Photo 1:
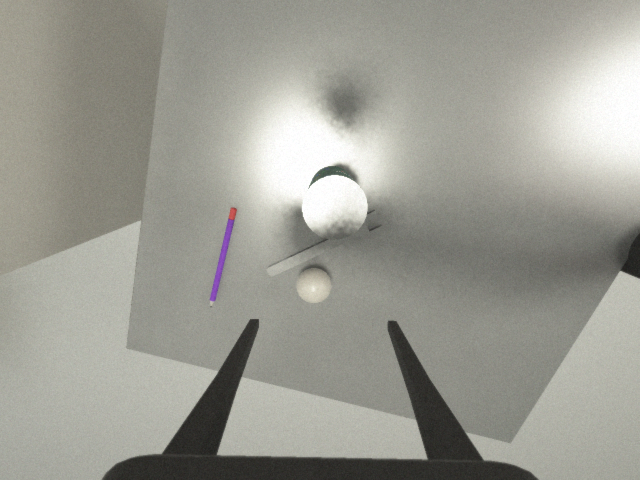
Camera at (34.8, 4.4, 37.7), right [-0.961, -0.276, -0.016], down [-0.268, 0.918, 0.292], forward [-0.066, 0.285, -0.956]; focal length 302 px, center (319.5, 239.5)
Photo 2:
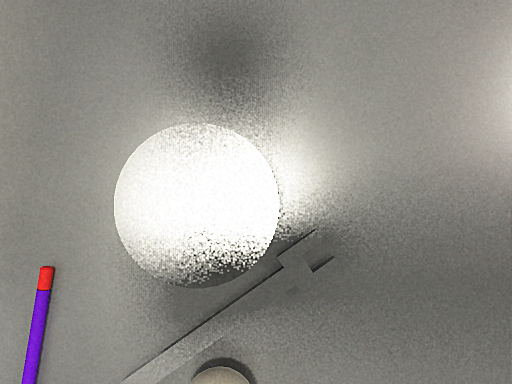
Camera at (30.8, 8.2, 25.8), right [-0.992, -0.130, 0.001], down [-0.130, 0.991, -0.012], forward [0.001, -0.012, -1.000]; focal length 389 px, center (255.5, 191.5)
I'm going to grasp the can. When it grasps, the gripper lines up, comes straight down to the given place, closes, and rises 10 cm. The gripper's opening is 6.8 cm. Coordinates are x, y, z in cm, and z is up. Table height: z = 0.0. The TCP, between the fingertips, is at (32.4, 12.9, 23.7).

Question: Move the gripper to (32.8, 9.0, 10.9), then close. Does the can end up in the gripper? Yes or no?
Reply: Yes

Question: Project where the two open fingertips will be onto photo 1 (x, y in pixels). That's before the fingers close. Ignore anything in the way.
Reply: (293, 205) and (369, 206)

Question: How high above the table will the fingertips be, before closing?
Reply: 10.9 cm

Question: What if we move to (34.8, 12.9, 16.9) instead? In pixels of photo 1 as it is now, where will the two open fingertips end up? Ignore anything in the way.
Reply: (246, 263) and (338, 264)

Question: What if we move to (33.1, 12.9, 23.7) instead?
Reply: (246, 319) and (375, 321)

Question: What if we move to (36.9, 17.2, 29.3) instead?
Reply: (91, 467) and (267, 470)

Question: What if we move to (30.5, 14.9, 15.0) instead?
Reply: (297, 289) and (379, 290)

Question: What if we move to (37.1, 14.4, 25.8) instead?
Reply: (144, 349) and (290, 351)

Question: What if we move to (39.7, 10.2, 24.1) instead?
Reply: (119, 239) and (261, 241)

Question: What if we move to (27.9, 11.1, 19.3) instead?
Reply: (344, 279) and (447, 280)
